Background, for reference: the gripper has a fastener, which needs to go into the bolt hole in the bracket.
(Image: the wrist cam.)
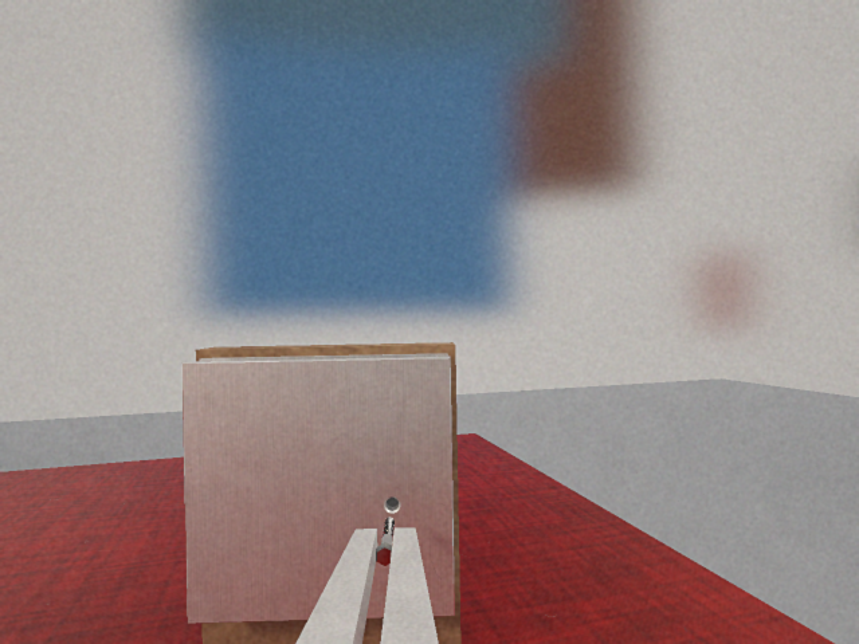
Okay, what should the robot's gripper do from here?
It's lined up and straight, so push it straight in.
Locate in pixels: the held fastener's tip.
(389, 521)
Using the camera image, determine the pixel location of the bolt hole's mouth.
(392, 504)
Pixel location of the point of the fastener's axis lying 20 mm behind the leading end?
(385, 551)
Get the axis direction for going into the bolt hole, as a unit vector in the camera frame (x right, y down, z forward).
[-0.02, -0.01, 1.00]
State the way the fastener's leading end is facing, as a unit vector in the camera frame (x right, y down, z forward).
[-0.02, -0.01, 1.00]
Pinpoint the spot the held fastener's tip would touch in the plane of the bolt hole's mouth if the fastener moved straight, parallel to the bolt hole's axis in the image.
(392, 506)
